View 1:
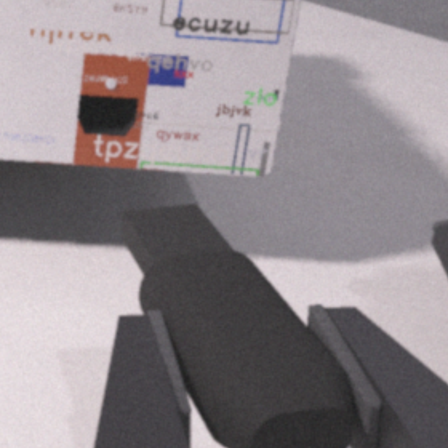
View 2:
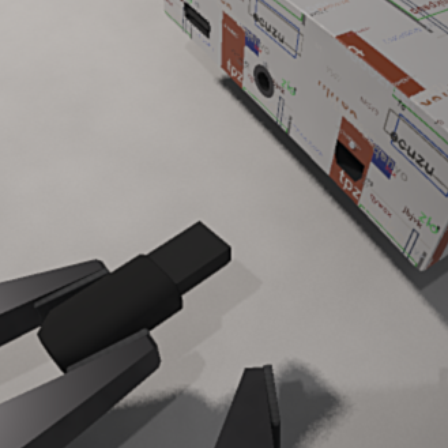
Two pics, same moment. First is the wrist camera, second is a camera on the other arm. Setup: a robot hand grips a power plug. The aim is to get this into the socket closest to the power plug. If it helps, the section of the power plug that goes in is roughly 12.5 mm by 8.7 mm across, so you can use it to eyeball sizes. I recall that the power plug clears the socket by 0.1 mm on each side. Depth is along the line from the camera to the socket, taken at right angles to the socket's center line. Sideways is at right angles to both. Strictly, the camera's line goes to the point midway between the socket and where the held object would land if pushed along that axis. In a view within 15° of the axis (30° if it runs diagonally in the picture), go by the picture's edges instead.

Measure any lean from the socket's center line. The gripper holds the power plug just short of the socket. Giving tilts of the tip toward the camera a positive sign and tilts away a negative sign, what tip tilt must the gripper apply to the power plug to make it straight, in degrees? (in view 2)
+5°

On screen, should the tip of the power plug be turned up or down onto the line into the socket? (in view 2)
down

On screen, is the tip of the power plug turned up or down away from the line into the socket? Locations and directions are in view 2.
up

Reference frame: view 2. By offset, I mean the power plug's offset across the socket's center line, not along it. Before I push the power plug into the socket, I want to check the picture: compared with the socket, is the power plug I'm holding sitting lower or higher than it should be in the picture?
lower

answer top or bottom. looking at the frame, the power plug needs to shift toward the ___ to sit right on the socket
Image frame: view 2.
top

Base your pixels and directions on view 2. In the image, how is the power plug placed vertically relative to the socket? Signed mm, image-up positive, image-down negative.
-3.9 mm

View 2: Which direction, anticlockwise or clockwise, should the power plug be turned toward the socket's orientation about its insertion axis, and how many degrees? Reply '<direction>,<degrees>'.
clockwise,7

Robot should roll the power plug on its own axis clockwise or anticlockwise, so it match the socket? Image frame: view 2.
clockwise

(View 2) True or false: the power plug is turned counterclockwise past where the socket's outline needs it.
True
